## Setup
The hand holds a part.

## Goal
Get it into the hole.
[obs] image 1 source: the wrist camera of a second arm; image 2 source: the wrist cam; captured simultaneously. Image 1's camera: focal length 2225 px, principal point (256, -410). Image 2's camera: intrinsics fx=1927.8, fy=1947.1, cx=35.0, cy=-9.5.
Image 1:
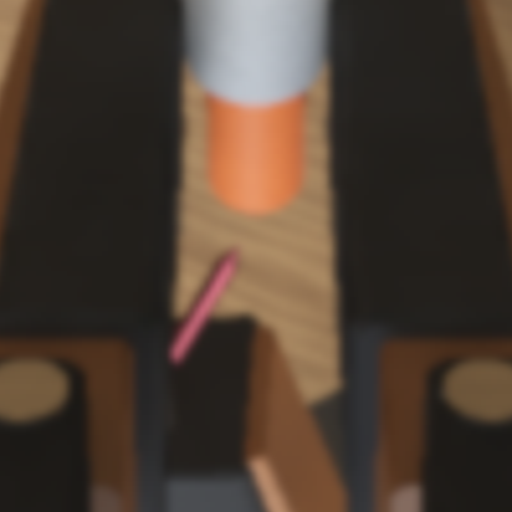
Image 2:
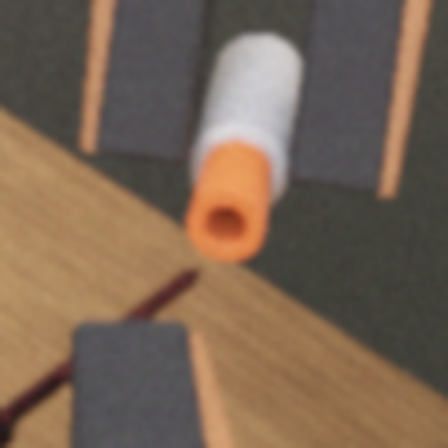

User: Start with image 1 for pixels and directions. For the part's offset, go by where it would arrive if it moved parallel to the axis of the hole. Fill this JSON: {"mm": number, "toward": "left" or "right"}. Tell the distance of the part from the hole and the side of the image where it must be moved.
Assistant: {"mm": 1.4, "toward": "right"}

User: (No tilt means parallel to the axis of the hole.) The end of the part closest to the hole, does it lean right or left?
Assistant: It leans right.

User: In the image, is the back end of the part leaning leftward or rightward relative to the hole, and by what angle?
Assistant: Leftward, 20°
